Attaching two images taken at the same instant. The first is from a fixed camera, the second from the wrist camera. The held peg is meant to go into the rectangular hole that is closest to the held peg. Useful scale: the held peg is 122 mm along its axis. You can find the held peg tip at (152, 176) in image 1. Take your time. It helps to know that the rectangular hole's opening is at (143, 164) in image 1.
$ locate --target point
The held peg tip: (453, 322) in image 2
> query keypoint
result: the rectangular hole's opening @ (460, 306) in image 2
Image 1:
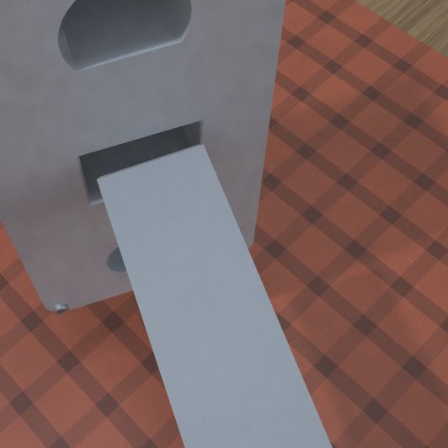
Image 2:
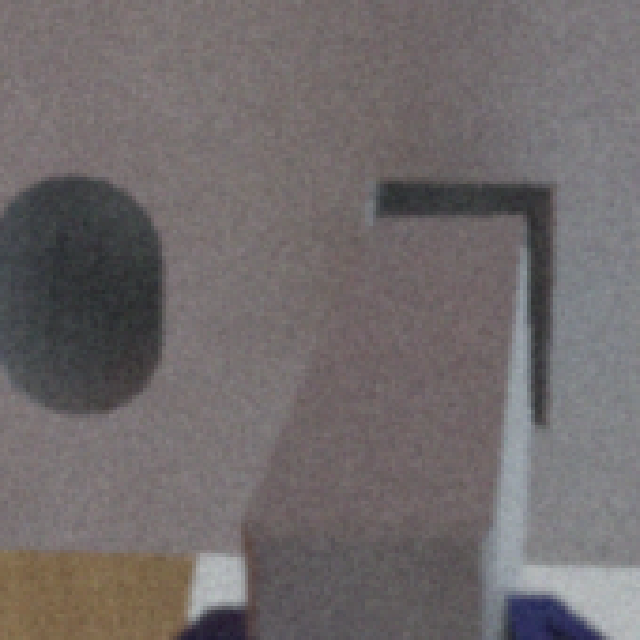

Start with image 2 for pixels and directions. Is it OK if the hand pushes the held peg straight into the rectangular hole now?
Not yet. Swing the held peg's tail end 3.2° to the right, pivoting on its tip. Twist it 2.9° clockwise, as seen from its tail end. Then slide it straight in.
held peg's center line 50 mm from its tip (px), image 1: (209, 329)
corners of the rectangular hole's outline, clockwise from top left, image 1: (79, 157), (200, 122), (201, 171), (91, 203)
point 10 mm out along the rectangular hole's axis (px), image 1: (153, 191)
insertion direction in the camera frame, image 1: [-0.30, -0.81, 0.51]
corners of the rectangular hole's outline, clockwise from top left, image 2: (373, 183), (551, 186), (544, 426), (370, 421)
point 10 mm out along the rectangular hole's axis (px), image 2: (460, 324)
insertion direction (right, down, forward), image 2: [0.06, -0.19, 0.98]
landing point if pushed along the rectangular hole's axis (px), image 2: (453, 314)
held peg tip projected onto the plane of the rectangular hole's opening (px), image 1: (148, 165)
